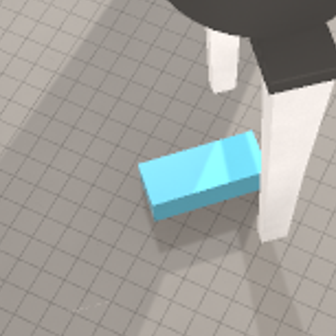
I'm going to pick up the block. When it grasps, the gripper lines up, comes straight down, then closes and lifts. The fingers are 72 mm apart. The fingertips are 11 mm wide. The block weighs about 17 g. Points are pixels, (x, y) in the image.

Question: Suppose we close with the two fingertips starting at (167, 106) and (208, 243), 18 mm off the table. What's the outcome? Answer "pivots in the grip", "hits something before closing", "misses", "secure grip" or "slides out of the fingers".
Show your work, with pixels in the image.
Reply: Way in: clear.
Between the pads: nothing. They close 3 mm short of it.
Answer: misses
